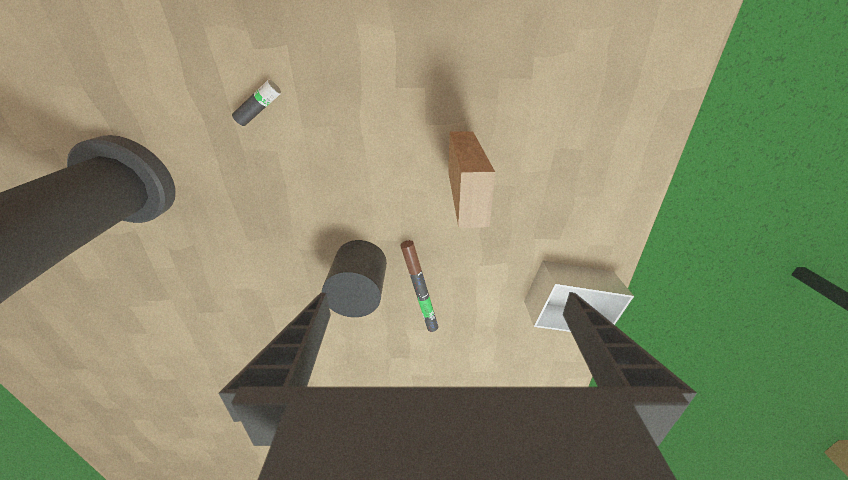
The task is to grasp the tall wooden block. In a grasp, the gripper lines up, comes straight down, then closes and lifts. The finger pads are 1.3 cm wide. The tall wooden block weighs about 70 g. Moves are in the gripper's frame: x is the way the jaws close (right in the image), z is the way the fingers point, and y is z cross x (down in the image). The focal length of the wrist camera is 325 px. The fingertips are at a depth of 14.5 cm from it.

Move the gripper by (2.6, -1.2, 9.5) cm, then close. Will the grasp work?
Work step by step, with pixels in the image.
Open fingertips: (399, 194) and (555, 194)
Their height above the table: 12.6 cm
Way in: clear.
Between the pads: nothing. They close 0.8 cm short of it.
Answer: No
